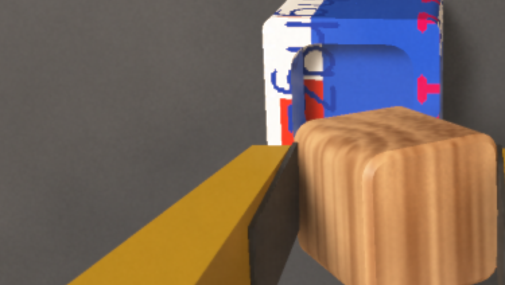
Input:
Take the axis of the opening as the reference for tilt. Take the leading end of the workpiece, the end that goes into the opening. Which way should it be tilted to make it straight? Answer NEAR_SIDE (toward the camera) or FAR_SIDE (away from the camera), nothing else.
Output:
NEAR_SIDE
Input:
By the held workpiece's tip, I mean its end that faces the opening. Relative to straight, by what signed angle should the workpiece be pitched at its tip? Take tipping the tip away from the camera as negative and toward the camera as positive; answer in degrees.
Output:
+21°
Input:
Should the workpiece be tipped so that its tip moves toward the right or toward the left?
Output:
Its tip should move toward the right.
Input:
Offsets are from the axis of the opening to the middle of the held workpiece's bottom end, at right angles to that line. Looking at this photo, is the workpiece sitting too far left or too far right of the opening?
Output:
It's sitting too far right.
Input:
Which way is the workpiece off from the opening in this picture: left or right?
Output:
right
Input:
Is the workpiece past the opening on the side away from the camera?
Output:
No
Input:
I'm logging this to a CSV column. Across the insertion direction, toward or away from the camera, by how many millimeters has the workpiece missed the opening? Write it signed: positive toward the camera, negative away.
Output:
3.2
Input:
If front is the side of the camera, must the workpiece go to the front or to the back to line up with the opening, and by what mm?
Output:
To the back, 3.2 mm.
